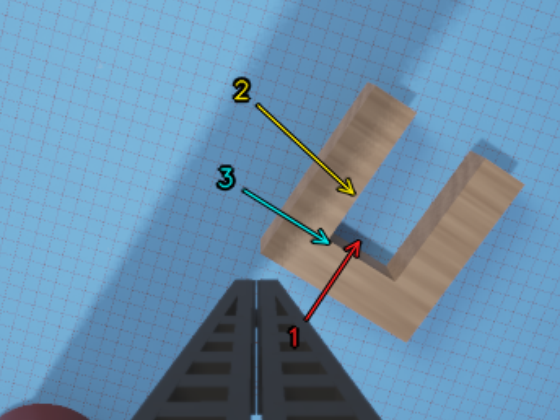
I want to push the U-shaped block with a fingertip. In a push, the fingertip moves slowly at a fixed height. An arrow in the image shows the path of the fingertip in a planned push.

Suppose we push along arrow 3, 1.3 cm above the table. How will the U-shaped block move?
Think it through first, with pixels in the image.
The push goes from [244, 190] to [327, 242].
In the image, it goes mostly right.
The center of mass is at [379, 223].
The push's line passes below the center of mass.
Pushing right, below the center of mass, turns it counterclockwise.
Answer: It slides, and turns counterclockwise by about 20° (seen from above).
